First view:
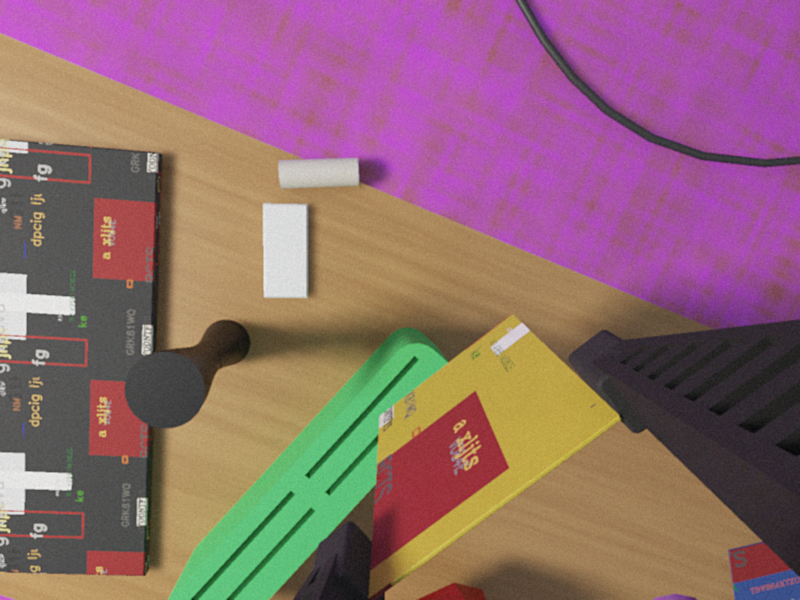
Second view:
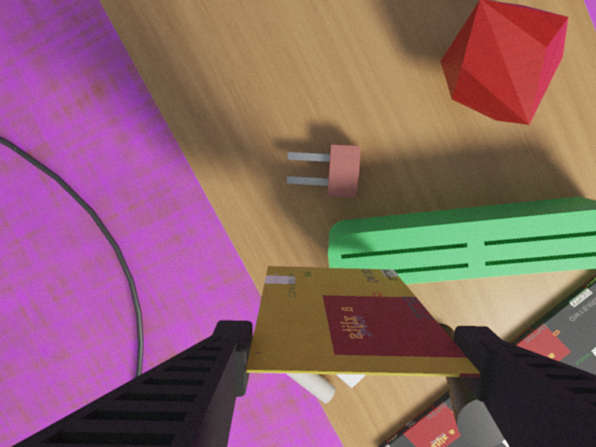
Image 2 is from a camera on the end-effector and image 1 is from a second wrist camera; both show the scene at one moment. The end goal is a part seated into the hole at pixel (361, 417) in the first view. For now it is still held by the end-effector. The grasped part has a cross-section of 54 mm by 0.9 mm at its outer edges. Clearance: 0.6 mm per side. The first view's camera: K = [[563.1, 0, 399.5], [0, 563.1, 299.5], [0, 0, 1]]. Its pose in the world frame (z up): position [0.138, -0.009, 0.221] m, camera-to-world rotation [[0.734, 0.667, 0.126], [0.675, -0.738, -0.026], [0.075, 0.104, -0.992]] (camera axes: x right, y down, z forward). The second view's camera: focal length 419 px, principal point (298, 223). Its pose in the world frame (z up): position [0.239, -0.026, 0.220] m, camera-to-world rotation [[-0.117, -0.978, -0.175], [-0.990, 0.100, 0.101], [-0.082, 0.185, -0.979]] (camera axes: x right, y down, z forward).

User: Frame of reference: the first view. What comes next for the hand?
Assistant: Swing the part's back end 5 degrees right and 3 degrees to the near side, pivoting on its leading end. Twist it 8 degrees counterclockwise, as seen from its back end. Move the part 31.4 mm left and 10.9 mm to the far side. Then guide it straight in.
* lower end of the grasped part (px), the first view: (445, 366)
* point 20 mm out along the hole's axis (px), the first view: (362, 438)
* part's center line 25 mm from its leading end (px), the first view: (454, 392)
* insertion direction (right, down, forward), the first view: [-0.08, -0.10, 0.99]
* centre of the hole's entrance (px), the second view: (404, 270)
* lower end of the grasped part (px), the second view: (330, 268)
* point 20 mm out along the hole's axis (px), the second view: (413, 285)
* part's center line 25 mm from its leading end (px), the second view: (336, 287)
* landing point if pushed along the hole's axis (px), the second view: (330, 262)
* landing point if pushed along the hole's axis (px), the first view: (441, 360)
